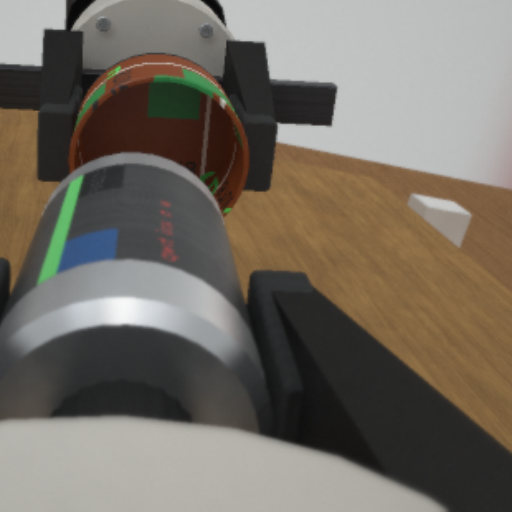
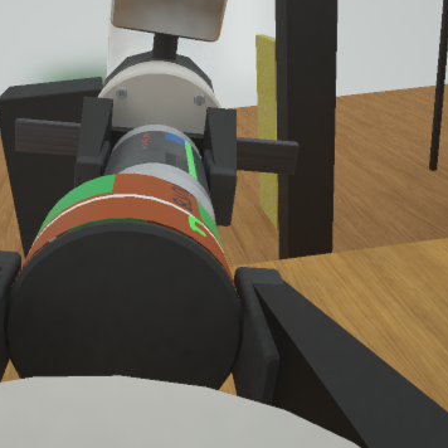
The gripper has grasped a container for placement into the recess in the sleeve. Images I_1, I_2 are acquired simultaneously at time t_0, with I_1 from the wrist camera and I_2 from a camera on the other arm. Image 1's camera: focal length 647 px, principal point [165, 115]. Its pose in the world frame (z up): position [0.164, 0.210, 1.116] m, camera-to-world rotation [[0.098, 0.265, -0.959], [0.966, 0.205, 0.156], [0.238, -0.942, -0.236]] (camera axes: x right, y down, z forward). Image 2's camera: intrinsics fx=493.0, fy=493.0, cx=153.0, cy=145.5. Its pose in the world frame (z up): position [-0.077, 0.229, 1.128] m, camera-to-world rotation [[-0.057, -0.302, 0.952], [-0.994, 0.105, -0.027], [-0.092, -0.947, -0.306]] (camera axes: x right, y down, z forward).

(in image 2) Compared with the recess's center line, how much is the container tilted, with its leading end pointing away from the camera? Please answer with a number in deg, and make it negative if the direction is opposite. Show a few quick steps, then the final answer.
Leading end at [152, 232]
50 mm back along its center line: [155, 172]
If it were straight, that would be at [151, 175]
The difference has a component of 3.2 px nearer to the camera
At about 2.5 px/mm, that's 3.2 / 2.5 = 1.3 mm
Its back end leans asin(1.3 / 50) = 1° that way, so its leading end points further from the camera
=> 1
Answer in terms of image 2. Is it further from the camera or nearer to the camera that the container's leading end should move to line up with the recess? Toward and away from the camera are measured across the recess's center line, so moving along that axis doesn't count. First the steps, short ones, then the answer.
Image 2: leading end at [152, 232], recess at [129, 260]
Image 1: leading end at [132, 236], recess at [159, 163]
Let g be the gap along the axis, d the offset away from image 2's camera, and s the offset to the right in image 2
s ≈ 5.7 mm
In image 2 it looks 8.1 mm out along the axis: 0.48 g - 0.88 d + 0.05 s = 8.1
In image 1 it looks 13.6 mm out along the axis: 0.37 g + 0.91 d - 0.2 s = 13.6
Solving: g = 26.3 mm, d = 5.5 mm
=> nearer
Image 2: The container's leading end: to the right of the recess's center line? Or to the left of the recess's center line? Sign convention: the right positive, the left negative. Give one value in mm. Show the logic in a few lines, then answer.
Leading end at [152, 232], recess at [129, 260]
Gap along the axis ≈ 26.4 mm
Pushed straight in, it lands at [153, 283]
Its miss has a component of 24.9 px to the right
Scale that way ≈ 4.37 px/mm
Offset = 24.9 / 4.37 = 5.7 mm
=> 5.7
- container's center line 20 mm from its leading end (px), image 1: [129, 290]
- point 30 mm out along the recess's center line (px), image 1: [165, 221]
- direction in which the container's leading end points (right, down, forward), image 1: [-0.02, -0.27, 0.96]
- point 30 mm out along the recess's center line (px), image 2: [133, 209]
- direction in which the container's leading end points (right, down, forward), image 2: [-0.02, 0.29, -0.96]
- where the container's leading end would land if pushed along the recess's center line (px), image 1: [132, 183]
